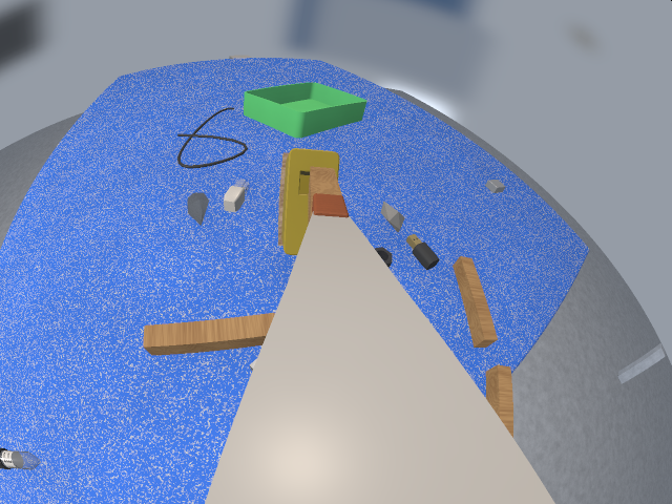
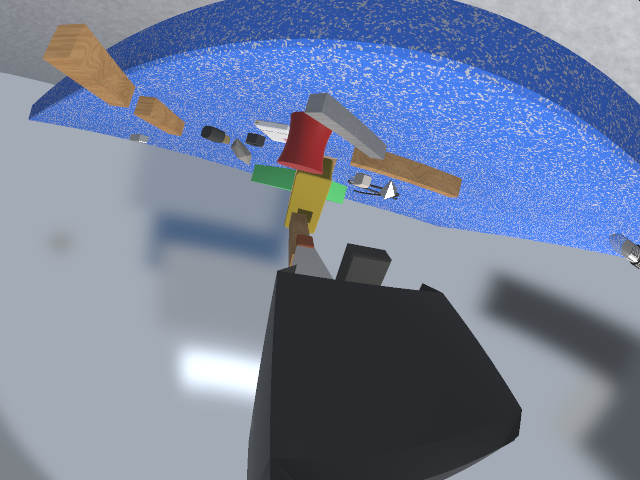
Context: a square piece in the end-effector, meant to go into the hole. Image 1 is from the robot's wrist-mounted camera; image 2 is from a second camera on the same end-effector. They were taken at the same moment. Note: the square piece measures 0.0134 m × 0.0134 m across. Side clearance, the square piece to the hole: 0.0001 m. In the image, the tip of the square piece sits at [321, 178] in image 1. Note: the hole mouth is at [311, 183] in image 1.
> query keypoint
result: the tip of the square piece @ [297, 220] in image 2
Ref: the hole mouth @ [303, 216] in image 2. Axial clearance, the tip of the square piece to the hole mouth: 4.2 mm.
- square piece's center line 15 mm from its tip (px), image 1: [322, 186]
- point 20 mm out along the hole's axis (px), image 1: [317, 182]
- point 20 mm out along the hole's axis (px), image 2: [300, 230]
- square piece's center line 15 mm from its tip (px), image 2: [297, 226]
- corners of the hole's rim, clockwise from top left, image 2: [298, 208], [312, 212], [309, 223], [295, 219]
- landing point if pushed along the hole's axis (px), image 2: [298, 217]
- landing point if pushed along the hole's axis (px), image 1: [319, 178]
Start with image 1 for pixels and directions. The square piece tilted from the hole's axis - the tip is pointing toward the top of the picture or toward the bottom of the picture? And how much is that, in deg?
up, 19.9°
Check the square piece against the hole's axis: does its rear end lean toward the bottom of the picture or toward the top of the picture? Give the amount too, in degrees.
down, 19.9°
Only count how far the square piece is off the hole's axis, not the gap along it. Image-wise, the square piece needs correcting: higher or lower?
Lower
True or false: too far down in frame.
False
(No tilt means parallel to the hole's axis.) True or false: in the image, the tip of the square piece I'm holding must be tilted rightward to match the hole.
False
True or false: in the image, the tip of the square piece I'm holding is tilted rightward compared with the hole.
True
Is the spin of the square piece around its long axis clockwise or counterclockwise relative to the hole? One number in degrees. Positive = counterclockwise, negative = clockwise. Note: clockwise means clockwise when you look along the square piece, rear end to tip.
0.6
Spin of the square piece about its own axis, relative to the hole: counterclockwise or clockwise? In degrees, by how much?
counterclockwise, 0.6°
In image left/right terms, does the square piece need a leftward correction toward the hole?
Yes
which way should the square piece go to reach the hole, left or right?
left
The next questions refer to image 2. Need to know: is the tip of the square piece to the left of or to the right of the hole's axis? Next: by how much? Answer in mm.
left, 4.8 mm
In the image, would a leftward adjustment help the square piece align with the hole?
No
